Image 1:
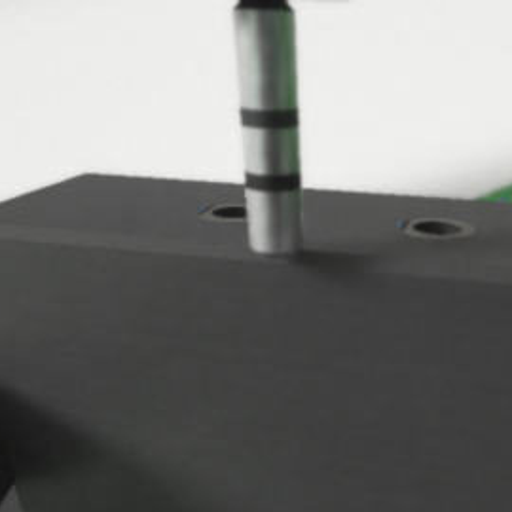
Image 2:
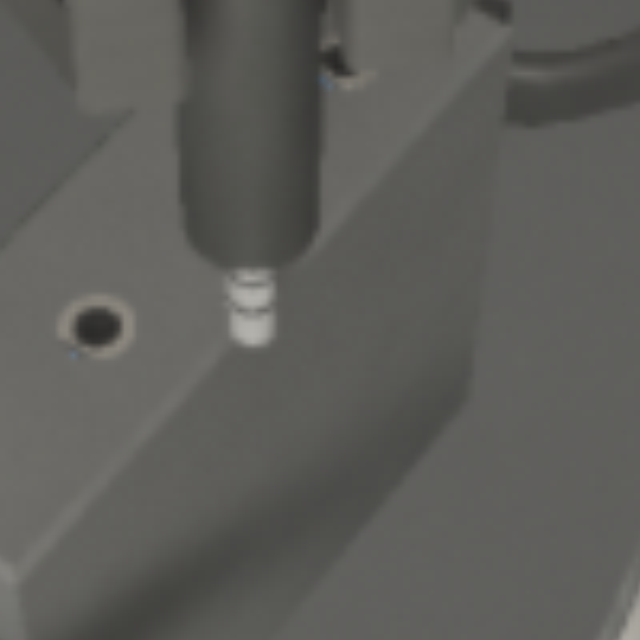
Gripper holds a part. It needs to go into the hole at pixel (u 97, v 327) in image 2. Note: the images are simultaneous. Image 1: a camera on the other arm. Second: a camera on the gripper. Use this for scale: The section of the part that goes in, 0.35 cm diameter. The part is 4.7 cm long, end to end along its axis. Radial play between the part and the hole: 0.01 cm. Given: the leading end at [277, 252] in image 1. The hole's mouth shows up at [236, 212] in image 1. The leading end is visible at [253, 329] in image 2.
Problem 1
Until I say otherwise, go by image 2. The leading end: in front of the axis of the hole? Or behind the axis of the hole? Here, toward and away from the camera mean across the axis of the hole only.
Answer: in front

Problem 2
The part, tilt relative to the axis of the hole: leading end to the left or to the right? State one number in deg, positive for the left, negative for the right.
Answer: 0

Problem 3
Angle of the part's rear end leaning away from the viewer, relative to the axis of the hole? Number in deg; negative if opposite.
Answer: 0
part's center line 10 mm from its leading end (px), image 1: [267, 81]
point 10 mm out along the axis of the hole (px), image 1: [223, 69]
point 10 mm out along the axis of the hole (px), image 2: [88, 248]
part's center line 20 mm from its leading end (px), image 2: [250, 163]
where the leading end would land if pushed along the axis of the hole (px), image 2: [253, 330]
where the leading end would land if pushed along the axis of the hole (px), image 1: [277, 255]
